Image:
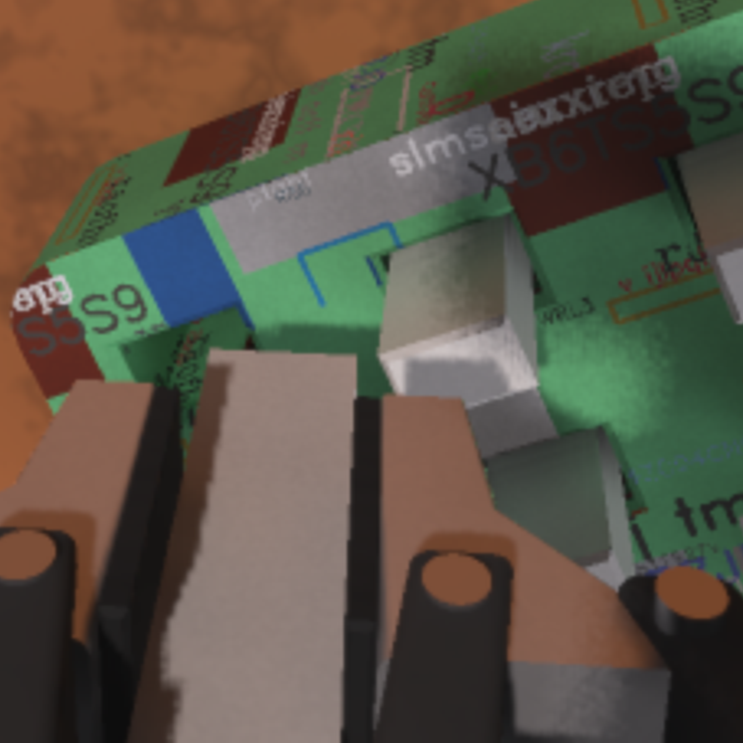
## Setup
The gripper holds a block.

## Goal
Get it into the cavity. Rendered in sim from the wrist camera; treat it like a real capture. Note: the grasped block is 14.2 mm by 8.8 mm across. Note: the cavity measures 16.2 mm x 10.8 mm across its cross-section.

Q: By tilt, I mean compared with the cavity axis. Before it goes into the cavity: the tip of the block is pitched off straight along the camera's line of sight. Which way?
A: Toward the lens
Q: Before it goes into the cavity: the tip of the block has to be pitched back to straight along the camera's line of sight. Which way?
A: Away from the lens
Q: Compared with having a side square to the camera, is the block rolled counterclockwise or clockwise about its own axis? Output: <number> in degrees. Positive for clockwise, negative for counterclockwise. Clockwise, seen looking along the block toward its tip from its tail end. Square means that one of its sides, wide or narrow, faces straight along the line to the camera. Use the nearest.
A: -6
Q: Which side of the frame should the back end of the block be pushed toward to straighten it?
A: Left
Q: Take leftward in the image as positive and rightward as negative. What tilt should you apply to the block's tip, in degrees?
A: -4°
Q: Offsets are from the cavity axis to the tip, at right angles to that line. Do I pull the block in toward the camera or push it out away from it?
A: Push it out away from the camera, 20 mm.
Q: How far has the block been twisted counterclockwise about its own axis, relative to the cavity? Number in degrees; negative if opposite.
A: -25
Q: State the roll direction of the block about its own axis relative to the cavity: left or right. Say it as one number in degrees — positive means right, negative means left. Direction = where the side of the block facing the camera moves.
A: +25
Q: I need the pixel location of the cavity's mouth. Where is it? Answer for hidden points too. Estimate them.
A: (192, 369)
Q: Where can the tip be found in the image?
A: (283, 386)
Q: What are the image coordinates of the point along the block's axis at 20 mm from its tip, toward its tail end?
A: (266, 531)
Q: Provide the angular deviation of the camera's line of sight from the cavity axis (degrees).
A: 34
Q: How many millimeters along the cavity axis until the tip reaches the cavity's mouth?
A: 28 mm
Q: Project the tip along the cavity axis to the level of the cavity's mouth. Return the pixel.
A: (316, 249)
